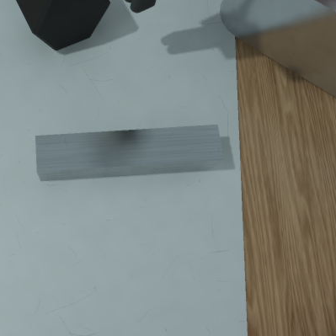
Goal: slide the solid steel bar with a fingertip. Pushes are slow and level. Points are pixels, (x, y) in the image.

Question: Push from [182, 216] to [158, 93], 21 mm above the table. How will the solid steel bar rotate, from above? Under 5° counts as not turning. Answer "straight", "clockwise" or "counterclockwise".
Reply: counterclockwise
